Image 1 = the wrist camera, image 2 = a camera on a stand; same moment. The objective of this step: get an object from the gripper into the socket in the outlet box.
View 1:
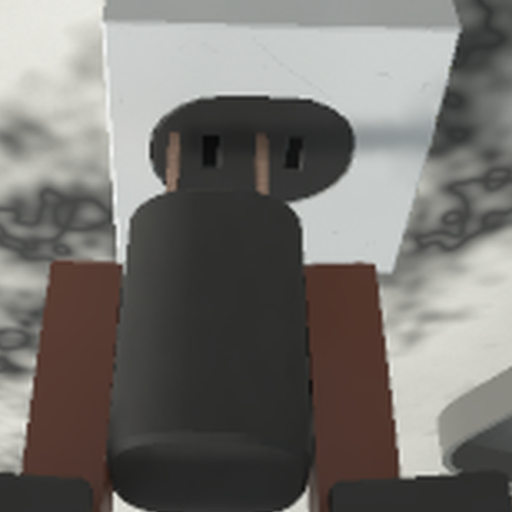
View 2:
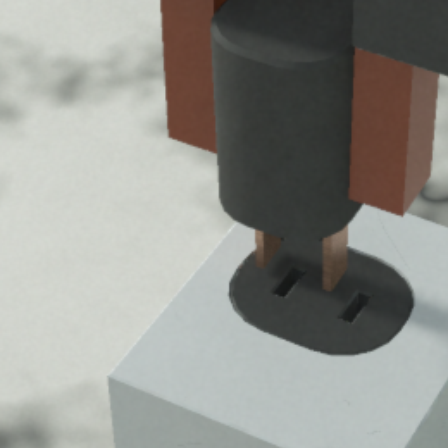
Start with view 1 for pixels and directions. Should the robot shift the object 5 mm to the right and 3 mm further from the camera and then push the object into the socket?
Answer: Yes. It's already straight, so go ahead.
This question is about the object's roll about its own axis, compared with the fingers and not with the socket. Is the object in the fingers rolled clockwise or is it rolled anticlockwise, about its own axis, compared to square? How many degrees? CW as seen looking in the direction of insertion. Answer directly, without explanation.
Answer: 0°
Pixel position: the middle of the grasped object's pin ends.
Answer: (218, 146)
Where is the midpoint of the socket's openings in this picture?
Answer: (252, 154)
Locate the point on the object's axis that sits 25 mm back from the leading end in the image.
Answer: (214, 284)
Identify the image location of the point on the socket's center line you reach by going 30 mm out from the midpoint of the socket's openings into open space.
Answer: (257, 321)
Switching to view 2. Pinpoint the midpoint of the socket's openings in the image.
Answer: (321, 293)
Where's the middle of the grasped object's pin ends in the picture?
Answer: (301, 268)
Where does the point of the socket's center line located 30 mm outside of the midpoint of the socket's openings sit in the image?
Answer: (325, 158)
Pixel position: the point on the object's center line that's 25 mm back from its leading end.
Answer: (300, 156)
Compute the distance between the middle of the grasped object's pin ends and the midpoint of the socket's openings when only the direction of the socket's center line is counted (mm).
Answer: 1
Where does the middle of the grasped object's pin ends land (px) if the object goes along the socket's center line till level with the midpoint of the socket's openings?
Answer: (301, 273)
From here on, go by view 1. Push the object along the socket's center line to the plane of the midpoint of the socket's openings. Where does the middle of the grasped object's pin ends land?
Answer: (218, 141)
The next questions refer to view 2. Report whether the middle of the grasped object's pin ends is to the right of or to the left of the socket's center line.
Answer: left
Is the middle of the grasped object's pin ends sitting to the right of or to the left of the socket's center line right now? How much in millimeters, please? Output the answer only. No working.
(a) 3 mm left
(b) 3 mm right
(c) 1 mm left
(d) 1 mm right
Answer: a
